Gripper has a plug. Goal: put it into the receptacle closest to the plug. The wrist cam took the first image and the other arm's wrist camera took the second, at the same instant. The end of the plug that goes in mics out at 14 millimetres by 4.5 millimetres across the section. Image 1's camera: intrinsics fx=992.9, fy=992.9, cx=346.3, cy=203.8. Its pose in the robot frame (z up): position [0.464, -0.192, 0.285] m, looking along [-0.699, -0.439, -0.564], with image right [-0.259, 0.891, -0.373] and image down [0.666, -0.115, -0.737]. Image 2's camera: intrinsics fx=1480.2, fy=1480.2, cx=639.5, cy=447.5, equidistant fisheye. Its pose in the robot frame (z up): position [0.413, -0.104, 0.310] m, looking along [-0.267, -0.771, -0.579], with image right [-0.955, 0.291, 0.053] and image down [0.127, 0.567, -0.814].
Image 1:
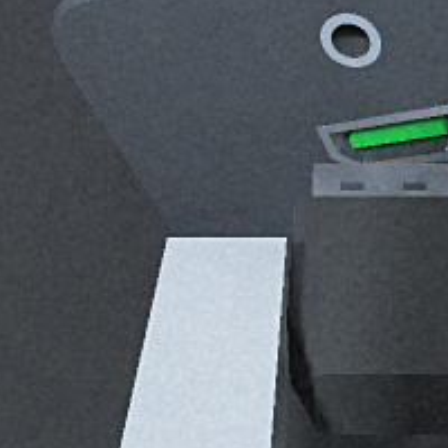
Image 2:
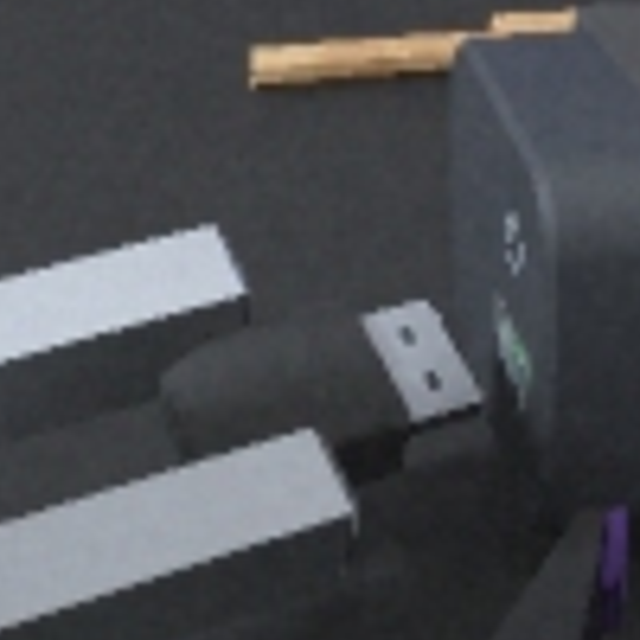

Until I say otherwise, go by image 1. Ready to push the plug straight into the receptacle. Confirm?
No. Swing the plug's tail end 13.1° to the left and 9.5° further from the camera, pivoting on its leading end. Twist it 21.9° anticlockwise, as seen from its tail end. Then push it straight in.
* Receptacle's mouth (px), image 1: (395, 141)
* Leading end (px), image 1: (381, 179)
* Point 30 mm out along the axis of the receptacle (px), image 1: (317, 356)
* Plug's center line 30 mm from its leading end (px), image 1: (392, 402)
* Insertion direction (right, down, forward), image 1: [0.26, -0.67, 0.70]
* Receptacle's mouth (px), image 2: (512, 354)
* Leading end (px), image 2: (453, 360)
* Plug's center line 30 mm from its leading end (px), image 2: (182, 441)
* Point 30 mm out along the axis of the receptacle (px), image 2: (228, 388)
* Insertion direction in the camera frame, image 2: [0.96, -0.13, 0.27]
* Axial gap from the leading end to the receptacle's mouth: 6.4 mm
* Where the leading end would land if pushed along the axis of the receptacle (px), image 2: (512, 354)
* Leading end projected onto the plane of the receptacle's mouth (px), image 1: (395, 141)

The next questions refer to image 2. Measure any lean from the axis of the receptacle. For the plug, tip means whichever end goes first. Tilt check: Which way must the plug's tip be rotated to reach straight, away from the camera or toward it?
The tip must be rotated 13.6° toward the camera.
